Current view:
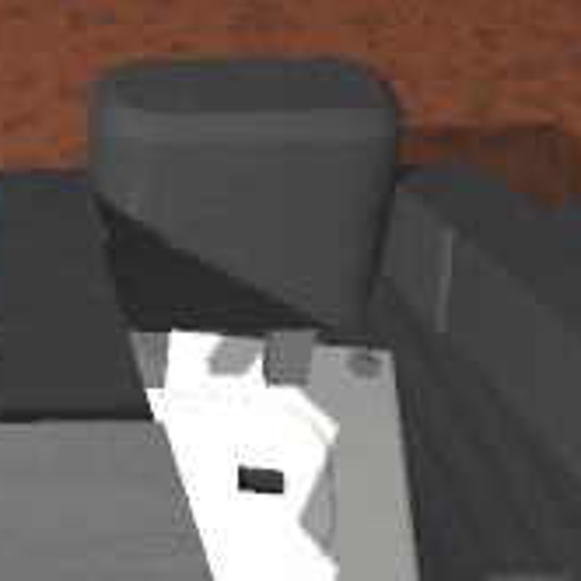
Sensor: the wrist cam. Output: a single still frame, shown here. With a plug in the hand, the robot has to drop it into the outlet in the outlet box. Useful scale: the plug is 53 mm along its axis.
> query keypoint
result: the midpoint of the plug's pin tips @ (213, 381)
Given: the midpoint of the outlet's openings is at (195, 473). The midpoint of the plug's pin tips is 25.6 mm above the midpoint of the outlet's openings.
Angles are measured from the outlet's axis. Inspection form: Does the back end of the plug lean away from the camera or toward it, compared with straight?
The back end leans 5° away from the camera.

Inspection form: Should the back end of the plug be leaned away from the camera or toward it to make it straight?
The back end should be leaned 5° toward the camera.

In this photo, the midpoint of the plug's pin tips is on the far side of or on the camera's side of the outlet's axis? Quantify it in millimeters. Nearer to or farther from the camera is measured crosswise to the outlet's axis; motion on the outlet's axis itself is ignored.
3 mm to the camera's side

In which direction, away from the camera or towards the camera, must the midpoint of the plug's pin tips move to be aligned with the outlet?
away

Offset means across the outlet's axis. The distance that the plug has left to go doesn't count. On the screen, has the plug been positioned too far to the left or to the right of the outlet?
It has been positioned too far to the right.

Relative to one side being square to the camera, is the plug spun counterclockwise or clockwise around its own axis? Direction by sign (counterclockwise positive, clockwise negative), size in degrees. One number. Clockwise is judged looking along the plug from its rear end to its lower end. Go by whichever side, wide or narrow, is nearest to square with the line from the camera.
13

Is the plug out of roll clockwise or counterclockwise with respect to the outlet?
counterclockwise

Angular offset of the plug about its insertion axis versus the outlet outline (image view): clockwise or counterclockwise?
counterclockwise
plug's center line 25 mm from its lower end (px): (228, 253)
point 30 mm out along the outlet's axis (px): (209, 348)
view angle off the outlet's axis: 40°
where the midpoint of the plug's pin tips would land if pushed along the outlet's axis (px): (200, 487)
